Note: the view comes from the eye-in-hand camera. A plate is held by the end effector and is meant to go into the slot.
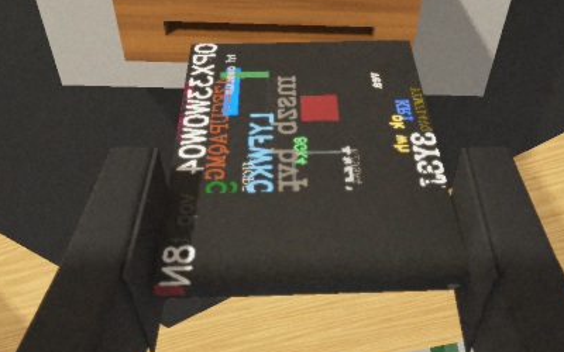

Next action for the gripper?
Swing the plate's rear end 2° left, pivoting on its leading end. Shift the plate 8 mm left and 1 mm away from the camera. Then push it straight in.
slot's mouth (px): (269, 31)
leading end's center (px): (300, 48)
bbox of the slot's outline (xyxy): [163, 20, 375, 42]
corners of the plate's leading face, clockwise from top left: (191, 43), (409, 39), (407, 53), (193, 57)
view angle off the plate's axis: 33°
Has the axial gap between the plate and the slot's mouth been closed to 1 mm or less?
no
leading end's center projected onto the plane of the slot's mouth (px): (301, 31)
